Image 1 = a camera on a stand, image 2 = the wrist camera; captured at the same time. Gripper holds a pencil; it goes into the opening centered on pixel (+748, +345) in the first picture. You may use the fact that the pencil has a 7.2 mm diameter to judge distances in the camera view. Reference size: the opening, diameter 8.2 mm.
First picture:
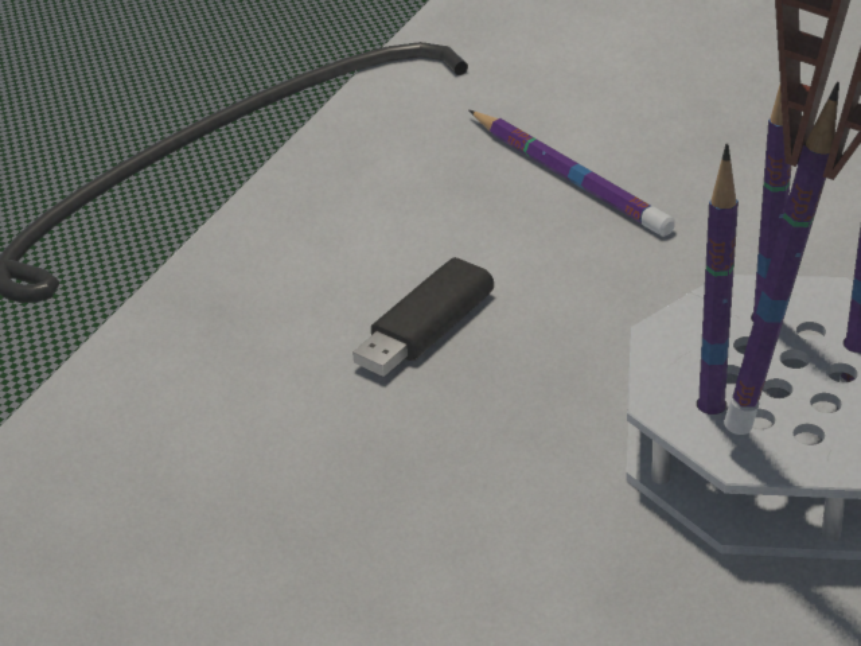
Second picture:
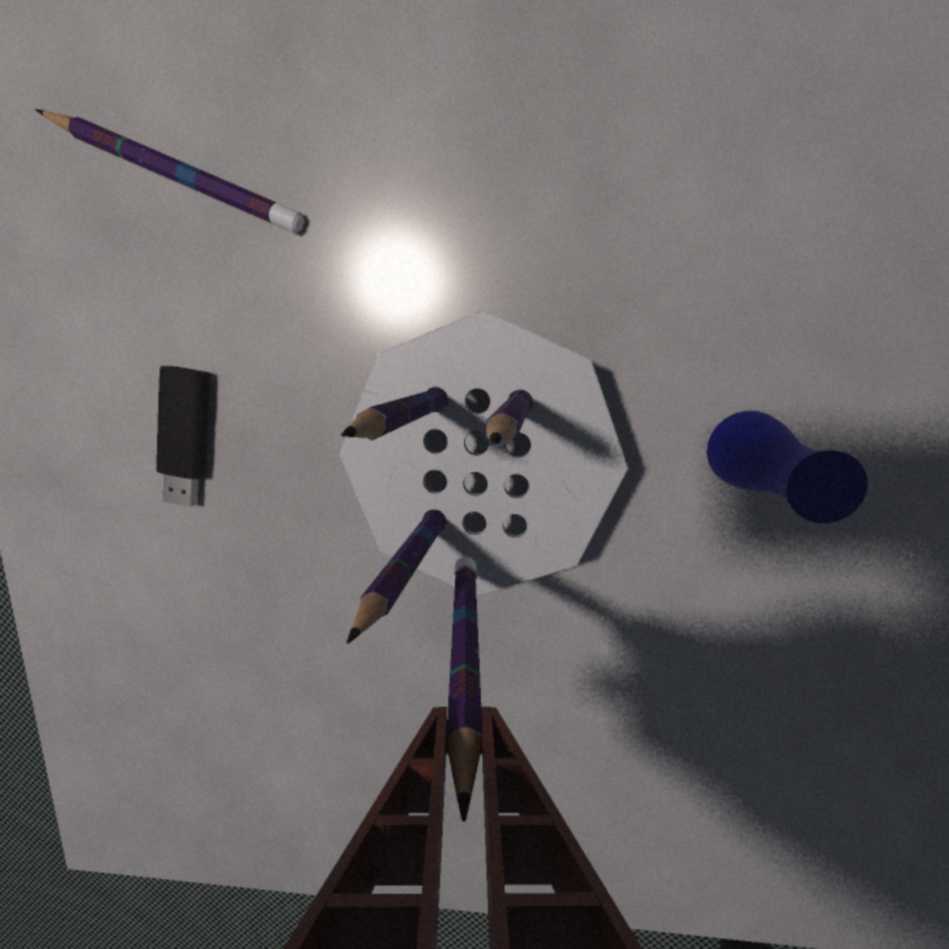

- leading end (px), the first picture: (737, 427)
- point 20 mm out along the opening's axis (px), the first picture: (752, 288)
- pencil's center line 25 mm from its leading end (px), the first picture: (758, 356)
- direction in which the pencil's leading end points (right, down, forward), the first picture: [-0.08, 0.74, 0.66]
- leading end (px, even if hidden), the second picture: (465, 566)
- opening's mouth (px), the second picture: (435, 441)
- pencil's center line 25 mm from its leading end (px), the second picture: (465, 596)
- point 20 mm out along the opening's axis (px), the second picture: (421, 451)
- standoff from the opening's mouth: 7 mm
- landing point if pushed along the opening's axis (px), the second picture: (468, 558)
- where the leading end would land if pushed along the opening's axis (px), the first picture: (736, 446)

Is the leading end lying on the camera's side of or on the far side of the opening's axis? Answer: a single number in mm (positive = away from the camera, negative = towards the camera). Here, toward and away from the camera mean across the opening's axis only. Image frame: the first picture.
-41

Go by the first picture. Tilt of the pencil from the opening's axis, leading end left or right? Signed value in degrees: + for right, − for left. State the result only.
-9

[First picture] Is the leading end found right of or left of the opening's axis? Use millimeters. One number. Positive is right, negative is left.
-1

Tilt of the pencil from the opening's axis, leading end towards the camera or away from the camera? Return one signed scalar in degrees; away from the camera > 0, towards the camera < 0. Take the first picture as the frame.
+1

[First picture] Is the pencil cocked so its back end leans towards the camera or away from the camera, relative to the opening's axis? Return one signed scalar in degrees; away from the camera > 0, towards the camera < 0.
-1

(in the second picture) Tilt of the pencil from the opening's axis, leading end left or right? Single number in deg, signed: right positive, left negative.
-8

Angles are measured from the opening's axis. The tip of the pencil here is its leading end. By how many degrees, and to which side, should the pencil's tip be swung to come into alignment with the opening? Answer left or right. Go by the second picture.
8 degrees, right
